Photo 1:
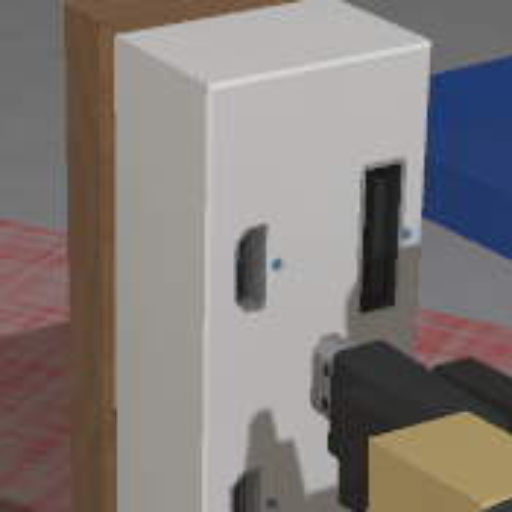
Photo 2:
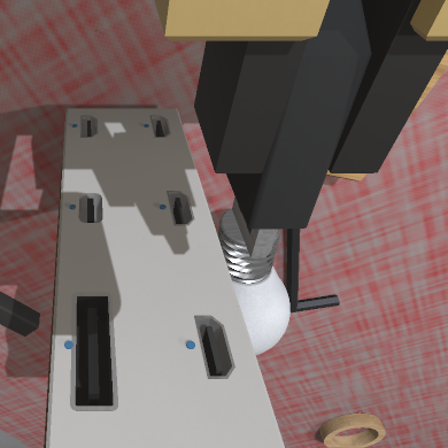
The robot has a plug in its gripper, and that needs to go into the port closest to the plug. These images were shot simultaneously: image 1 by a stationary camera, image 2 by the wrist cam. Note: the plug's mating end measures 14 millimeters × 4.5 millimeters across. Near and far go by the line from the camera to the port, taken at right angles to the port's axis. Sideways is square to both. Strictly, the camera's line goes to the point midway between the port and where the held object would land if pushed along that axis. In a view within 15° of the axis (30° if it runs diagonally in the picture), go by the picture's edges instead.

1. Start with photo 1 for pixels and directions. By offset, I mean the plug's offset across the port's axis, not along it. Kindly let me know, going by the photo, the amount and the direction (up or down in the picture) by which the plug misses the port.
Down, 8.0 mm
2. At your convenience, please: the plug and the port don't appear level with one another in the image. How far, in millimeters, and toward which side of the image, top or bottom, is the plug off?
Toward the bottom, 8.0 mm
